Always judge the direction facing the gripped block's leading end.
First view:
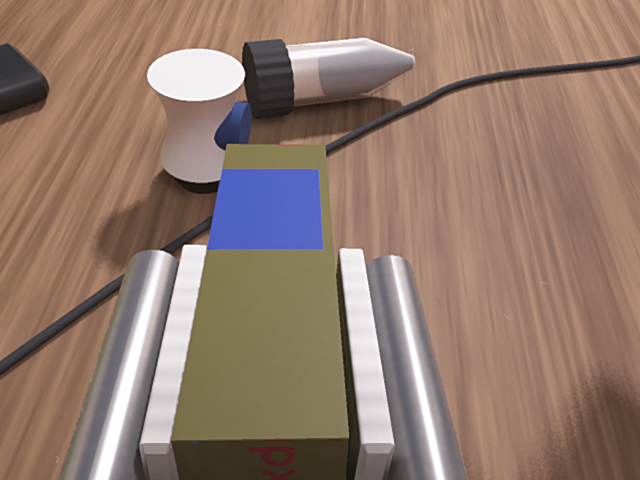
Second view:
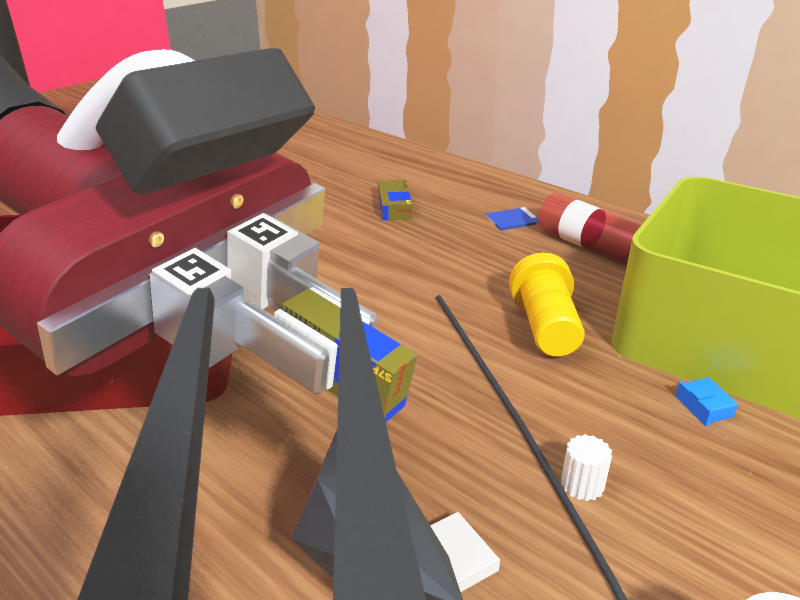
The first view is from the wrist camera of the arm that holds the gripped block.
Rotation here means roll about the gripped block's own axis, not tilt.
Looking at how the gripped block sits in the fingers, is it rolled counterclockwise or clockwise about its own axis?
Clockwise
